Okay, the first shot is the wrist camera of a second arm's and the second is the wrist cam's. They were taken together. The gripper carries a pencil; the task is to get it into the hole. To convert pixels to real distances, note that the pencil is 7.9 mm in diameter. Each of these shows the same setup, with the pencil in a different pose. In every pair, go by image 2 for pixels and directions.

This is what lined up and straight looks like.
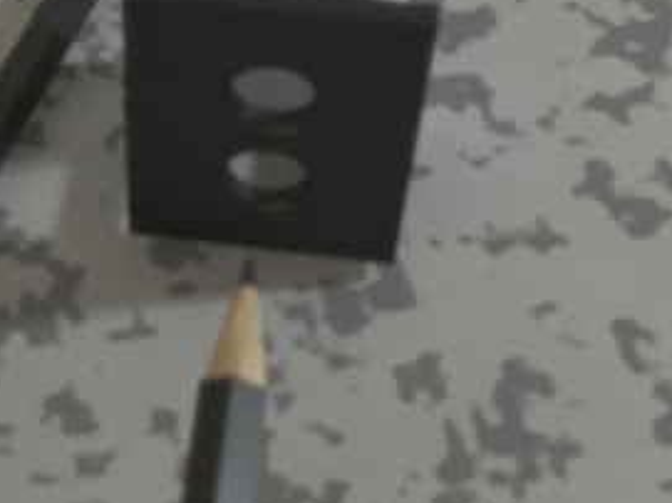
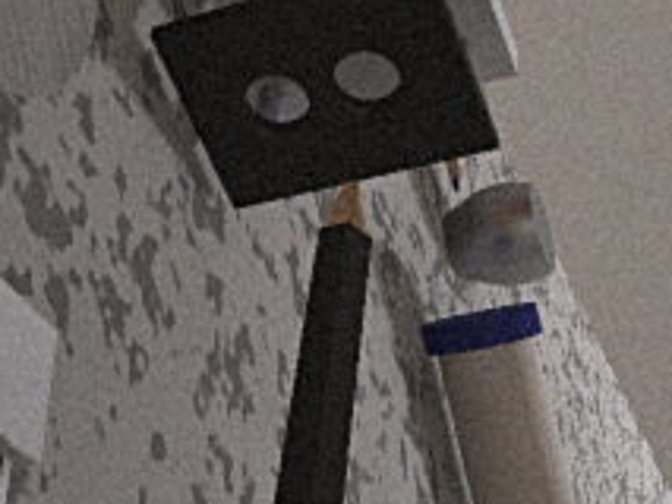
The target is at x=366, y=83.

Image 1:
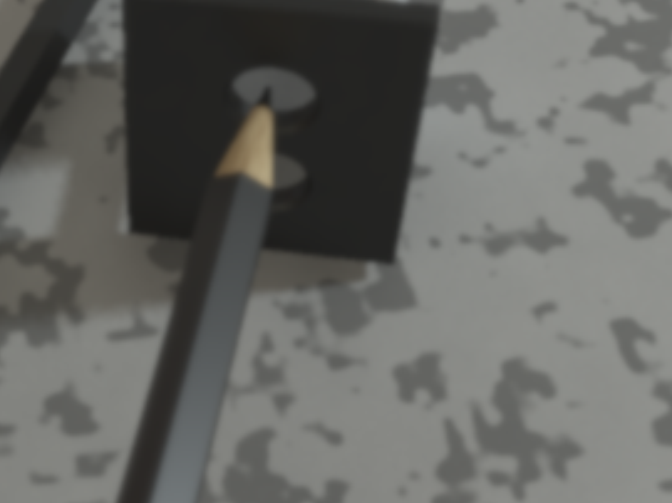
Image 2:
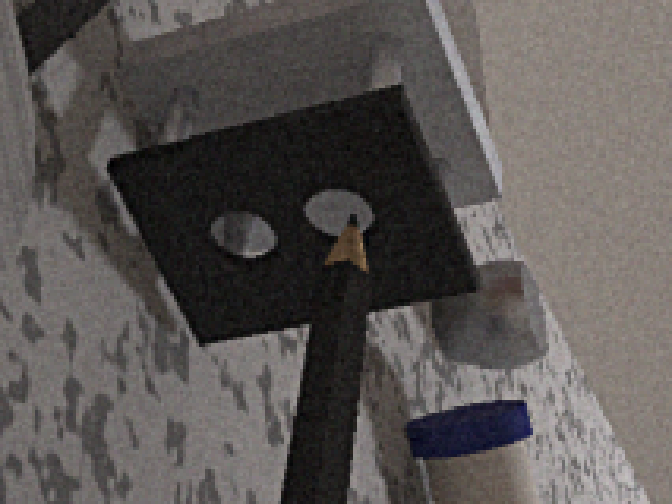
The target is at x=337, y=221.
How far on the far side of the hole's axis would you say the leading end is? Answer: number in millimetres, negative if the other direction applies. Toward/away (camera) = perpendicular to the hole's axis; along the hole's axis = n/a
-1.6

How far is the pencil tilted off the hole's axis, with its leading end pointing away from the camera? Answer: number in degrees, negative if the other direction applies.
6

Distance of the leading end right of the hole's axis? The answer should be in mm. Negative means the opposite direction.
2.1

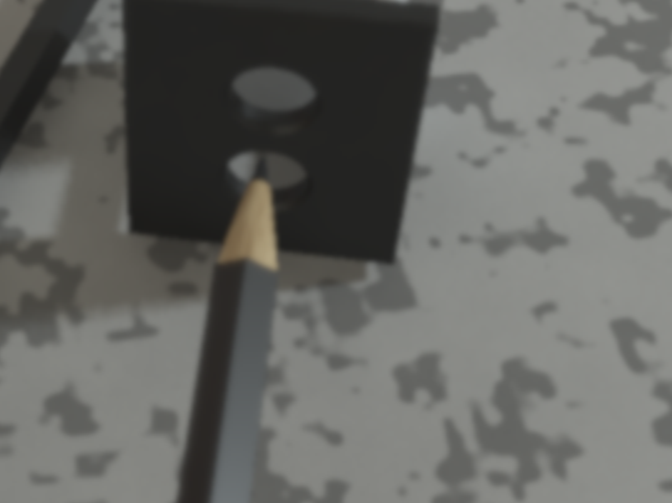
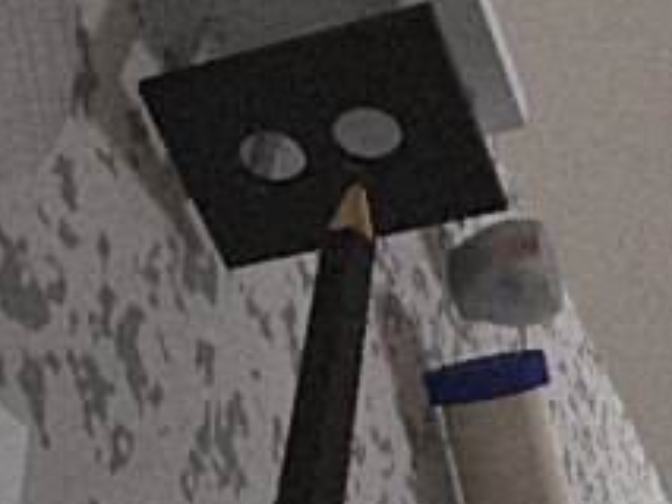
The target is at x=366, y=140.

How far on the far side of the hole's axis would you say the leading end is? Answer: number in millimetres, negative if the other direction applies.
0.0

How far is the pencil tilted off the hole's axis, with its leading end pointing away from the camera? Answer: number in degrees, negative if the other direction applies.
0

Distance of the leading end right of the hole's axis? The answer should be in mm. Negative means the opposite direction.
-0.4

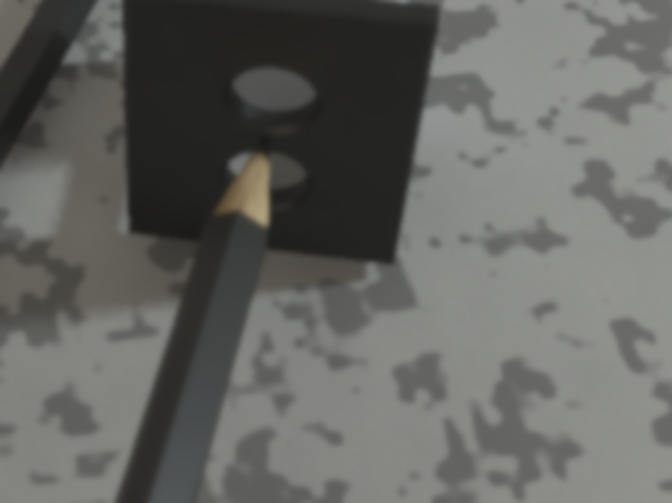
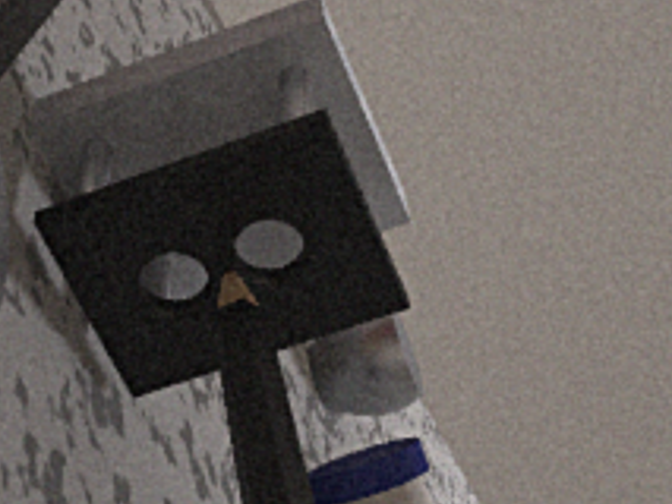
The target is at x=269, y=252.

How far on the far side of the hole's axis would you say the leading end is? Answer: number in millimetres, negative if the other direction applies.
1.8

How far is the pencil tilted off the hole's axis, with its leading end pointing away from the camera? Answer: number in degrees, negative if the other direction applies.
8

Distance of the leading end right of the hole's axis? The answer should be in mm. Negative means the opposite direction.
-6.2
